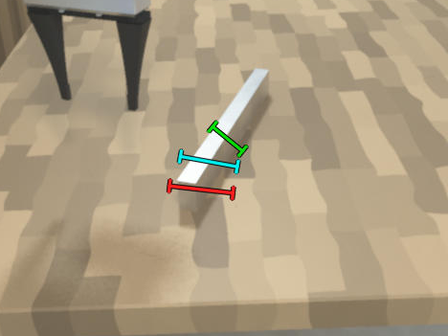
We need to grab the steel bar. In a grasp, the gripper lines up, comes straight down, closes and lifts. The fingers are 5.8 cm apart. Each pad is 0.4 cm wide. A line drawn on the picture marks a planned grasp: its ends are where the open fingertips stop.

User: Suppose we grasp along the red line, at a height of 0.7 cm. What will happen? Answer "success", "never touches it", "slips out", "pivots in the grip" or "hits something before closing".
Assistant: pivots in the grip
